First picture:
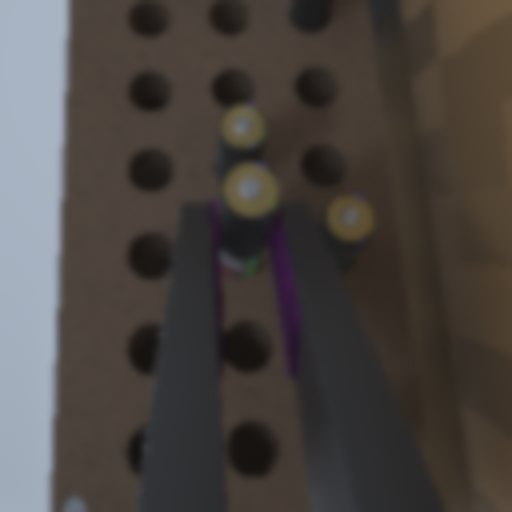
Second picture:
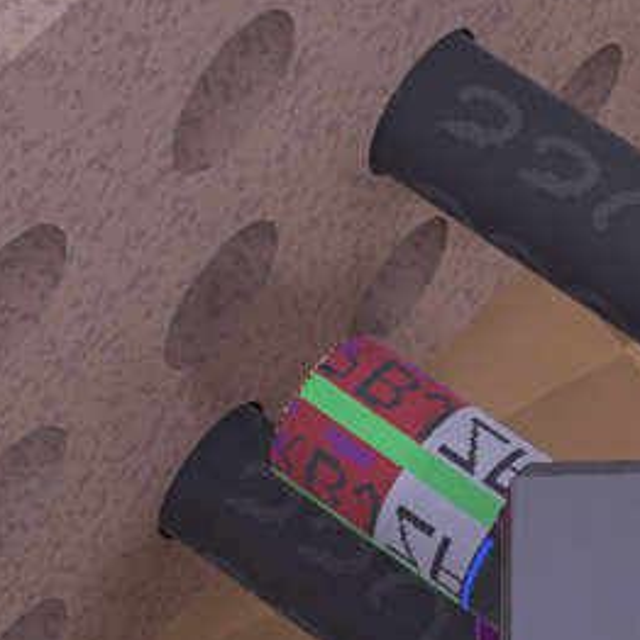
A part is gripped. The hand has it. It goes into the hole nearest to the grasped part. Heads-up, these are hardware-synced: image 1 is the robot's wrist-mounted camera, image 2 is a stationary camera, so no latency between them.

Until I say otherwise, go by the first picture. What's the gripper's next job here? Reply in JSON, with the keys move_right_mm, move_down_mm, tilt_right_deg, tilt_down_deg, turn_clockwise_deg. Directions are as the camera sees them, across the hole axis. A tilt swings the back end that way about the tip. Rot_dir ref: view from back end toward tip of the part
{"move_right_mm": 1.5, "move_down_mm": -3.2, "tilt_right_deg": 0, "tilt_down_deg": 0, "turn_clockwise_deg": 0}
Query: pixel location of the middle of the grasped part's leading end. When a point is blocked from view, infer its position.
(238, 255)
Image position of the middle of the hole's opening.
(242, 253)
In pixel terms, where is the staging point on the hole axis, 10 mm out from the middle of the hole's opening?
(244, 241)
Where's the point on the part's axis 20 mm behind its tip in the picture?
(243, 228)
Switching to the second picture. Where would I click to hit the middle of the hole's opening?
(221, 295)
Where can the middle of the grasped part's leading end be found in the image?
(318, 401)
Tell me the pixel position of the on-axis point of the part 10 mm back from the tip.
(445, 489)
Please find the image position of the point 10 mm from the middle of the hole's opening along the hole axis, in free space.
(343, 380)
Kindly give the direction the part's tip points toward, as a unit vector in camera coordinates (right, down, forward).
[-0.77, -0.56, 0.32]
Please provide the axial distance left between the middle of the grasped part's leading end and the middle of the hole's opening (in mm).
10.5
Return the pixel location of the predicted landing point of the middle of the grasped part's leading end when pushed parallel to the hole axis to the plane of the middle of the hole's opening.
(190, 311)
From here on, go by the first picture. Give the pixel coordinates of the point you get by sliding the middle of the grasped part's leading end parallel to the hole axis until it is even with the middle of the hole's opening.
(236, 267)
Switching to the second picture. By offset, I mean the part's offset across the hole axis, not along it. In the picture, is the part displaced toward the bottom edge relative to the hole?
Yes
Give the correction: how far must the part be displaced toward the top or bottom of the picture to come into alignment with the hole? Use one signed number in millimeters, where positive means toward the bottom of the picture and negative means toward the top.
-2.0 mm
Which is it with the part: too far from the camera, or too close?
Too close to the camera, 2.9 mm.
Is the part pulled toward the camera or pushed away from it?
pulled
